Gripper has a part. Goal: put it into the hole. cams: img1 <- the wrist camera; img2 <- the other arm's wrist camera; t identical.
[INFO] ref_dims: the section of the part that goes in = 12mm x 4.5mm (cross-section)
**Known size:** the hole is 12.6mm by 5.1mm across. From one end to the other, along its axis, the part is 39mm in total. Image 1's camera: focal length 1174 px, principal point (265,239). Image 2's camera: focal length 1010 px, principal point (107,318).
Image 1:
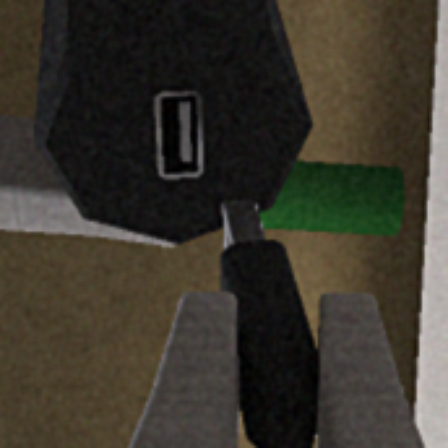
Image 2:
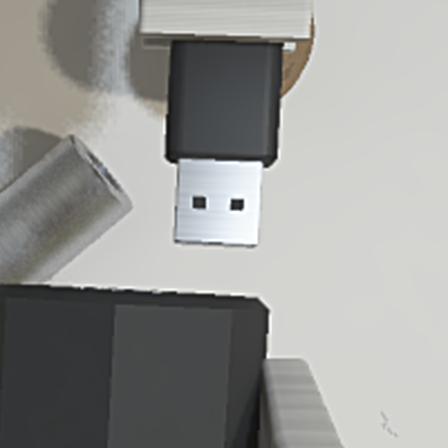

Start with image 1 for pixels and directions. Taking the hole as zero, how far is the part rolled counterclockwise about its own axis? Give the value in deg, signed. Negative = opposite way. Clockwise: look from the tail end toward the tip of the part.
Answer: 0.9

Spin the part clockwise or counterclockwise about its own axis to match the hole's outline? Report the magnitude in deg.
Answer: 0.9 degrees clockwise

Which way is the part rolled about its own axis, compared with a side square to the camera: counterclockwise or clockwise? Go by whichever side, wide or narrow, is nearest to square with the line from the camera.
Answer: clockwise

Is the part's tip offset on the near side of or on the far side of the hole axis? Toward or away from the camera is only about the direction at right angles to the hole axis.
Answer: far side

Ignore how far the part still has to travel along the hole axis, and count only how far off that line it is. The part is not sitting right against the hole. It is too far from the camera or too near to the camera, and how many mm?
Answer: Too far from the camera, by 13.2 mm.

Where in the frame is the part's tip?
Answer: (239,234)

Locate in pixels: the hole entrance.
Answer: (179,135)

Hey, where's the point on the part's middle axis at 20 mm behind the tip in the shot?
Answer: (262,324)

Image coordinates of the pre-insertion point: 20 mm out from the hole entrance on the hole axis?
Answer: (188,217)

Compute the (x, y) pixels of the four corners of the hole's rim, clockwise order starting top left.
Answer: (159,96), (196,95), (198,172), (163,174)

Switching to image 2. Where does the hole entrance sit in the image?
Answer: (122,289)

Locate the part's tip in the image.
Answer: (215,245)

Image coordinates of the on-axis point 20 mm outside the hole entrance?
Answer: (130,143)

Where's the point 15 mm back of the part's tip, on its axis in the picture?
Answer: (220,141)

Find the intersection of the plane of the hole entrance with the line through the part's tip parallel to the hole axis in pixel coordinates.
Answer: (212,294)

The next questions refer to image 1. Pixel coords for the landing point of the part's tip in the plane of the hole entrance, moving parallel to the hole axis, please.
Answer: (234,206)

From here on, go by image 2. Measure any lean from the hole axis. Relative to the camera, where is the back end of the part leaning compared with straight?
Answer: Away from the camera

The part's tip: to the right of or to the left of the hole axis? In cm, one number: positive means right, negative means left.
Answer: 1.25

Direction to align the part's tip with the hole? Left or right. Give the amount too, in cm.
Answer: 1.25 cm left
